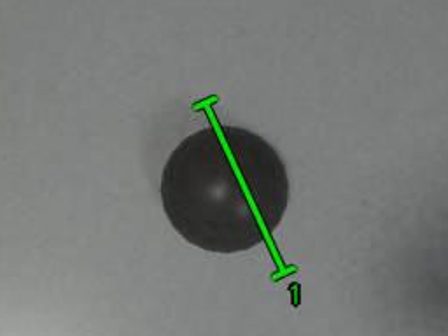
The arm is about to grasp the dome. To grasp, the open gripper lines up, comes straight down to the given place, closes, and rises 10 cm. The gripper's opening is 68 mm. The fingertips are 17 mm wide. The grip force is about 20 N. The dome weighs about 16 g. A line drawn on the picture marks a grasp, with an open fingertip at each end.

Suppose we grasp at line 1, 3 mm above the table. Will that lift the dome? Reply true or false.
true
